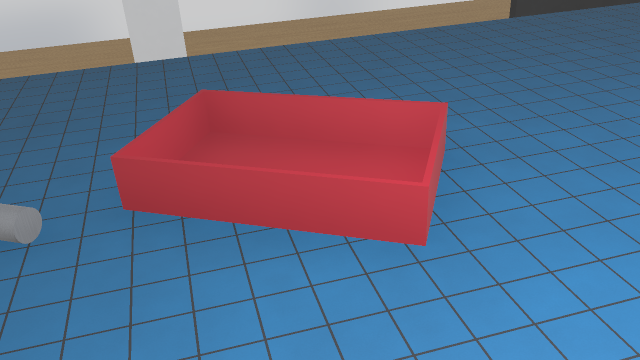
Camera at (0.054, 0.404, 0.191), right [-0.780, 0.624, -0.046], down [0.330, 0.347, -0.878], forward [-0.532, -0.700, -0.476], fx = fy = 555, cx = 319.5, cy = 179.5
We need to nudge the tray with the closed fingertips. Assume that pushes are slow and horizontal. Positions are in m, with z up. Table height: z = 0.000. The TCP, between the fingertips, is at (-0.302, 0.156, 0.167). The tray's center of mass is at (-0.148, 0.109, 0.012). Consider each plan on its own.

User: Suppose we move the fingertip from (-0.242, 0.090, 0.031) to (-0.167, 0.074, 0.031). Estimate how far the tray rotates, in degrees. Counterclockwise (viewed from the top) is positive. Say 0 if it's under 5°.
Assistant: 17

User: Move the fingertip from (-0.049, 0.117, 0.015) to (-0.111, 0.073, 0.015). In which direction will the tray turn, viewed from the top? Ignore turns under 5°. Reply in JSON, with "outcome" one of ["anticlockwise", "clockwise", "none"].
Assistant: {"outcome": "clockwise"}

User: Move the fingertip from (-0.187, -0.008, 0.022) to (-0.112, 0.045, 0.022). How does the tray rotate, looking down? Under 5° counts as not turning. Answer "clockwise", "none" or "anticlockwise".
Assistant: anticlockwise

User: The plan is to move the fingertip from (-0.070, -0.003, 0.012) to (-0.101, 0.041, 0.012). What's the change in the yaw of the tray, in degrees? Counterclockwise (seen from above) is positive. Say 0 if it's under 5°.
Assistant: 0

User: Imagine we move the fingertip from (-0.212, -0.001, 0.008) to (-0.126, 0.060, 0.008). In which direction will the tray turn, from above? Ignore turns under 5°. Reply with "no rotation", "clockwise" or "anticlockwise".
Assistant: anticlockwise

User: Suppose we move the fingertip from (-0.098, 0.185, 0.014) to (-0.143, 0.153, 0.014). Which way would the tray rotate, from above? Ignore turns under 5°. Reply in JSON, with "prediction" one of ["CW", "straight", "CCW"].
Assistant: {"prediction": "CCW"}

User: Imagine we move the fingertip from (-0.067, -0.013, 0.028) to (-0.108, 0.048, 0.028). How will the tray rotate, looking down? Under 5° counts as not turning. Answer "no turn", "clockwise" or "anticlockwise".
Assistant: no turn
